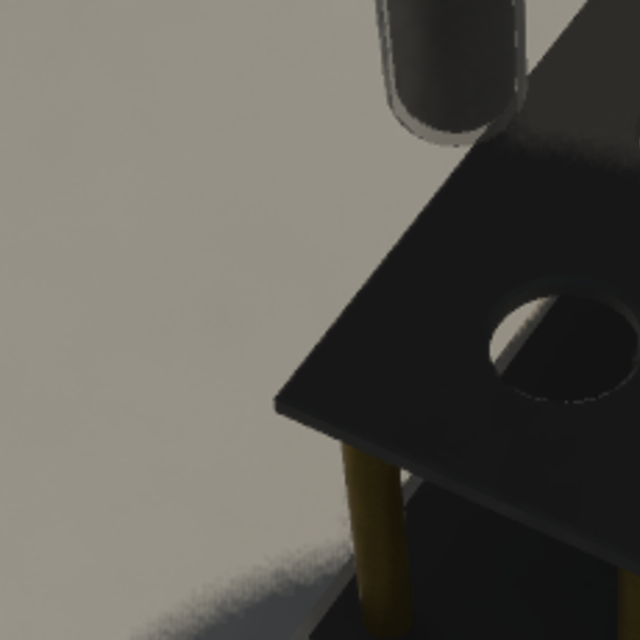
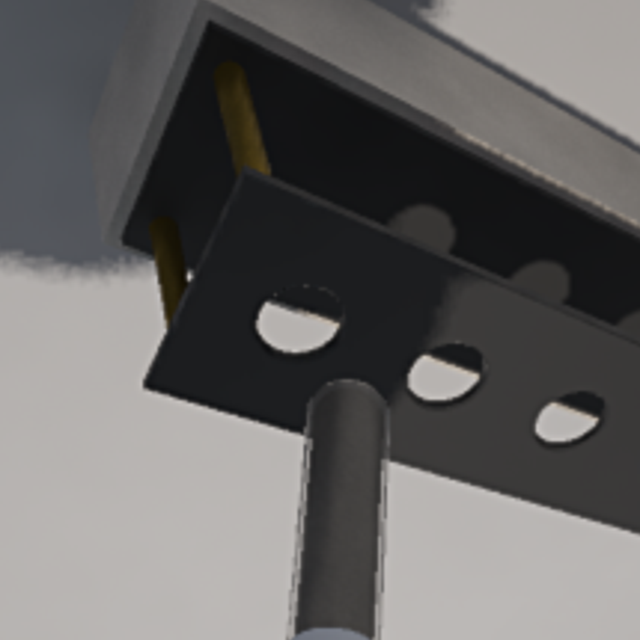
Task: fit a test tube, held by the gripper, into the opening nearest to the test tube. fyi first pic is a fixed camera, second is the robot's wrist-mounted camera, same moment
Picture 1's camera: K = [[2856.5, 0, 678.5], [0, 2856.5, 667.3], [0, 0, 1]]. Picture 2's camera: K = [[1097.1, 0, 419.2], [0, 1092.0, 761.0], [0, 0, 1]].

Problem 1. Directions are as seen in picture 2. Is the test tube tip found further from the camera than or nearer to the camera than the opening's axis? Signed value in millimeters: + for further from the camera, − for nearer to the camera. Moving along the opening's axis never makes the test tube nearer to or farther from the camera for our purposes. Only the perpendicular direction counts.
-7.8
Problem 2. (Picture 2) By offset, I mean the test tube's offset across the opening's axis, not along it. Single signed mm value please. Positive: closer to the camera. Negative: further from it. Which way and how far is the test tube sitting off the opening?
7.8
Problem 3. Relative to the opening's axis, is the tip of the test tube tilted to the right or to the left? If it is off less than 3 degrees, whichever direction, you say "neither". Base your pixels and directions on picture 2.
right
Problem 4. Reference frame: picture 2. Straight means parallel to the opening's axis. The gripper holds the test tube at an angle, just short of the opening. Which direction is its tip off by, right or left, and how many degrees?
Right, 14 degrees
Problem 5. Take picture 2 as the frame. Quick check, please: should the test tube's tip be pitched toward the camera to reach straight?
Yes
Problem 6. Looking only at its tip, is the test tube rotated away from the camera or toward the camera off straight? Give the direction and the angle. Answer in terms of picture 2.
Away from the camera, 2°
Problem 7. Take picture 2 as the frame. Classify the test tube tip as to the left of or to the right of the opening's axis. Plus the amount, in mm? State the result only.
right, 3.6 mm
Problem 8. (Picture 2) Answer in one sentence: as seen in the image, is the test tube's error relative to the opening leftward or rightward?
Its error is rightward.
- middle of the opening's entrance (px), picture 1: (565, 337)
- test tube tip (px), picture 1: (456, 90)
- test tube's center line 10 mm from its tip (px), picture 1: (451, 21)
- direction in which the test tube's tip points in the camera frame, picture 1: [-0.04, 0.34, 0.94]
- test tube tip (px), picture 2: (349, 408)
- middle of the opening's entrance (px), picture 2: (301, 325)
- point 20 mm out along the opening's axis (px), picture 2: (325, 417)
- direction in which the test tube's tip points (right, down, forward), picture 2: [0.02, -0.87, 0.49]
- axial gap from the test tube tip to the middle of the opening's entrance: 27.6 mm
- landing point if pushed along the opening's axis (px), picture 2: (313, 277)
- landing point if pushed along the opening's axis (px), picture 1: (469, 319)
